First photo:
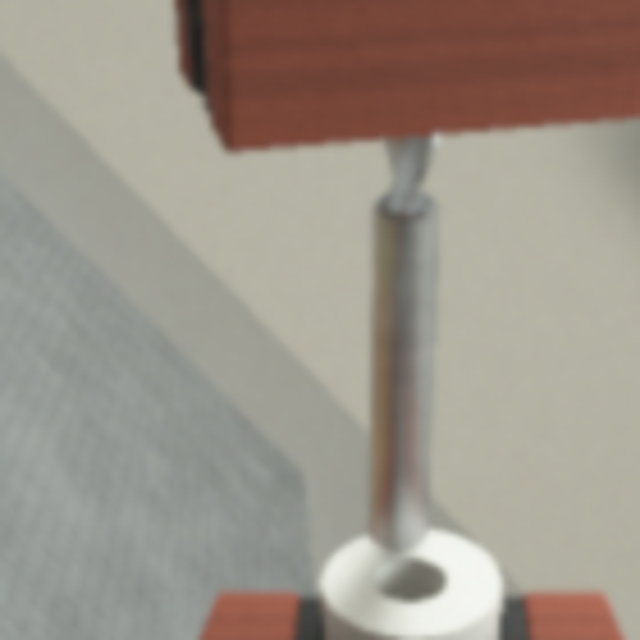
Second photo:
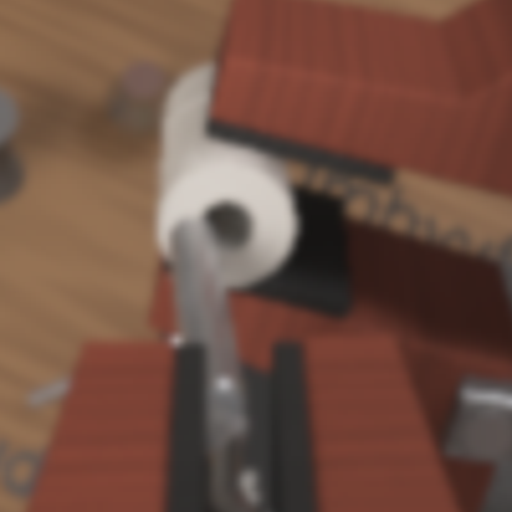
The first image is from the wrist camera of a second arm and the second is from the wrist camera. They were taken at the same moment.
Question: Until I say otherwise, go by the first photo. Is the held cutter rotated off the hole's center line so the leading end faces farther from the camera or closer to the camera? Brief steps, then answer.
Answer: If it were straight, the held cutter would be seen about 56° from end-on
It's seen about 52° from end-on
Its rear end leans 56 - 52 = 4° closer to the camera, so its leading end points farther from the camera
Final answer: Farther
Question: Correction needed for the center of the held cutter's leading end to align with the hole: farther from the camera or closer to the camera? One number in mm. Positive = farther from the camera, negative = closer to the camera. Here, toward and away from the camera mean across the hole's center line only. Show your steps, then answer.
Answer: The first photo: leading end at (398, 537), hole at (411, 579)
The second photo: leading end at (192, 236), hole at (226, 226)
Let g be the gap along the axis, d the offset away from the first photo's camera, and s the offset to the right in the first photo
s ≈ -0.9 mm
In the first photo it looks 2.8 mm out along the axis: 0.82 g + 0.58 d = 2.8
In the second photo it looks -2.9 mm across the axis (right is positive): -0.96 d + 0.29 s = -2.9
Solving: g = 1.5 mm, d = 2.7 mm
Final answer: -2.7
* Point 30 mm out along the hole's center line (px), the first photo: (411, 141)
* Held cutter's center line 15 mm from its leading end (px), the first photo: (403, 341)
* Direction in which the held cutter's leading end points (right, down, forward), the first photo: [-0.03, 0.93, 0.38]
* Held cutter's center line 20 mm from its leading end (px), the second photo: (211, 370)
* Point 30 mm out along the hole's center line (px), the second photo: (233, 444)
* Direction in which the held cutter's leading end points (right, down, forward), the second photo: [-0.11, -0.25, 0.96]
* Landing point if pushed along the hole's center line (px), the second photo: (192, 228)
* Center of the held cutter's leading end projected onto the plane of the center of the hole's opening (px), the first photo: (398, 555)
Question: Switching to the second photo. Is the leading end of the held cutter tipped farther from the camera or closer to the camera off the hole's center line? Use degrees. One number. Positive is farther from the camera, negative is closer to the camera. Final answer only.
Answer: 0
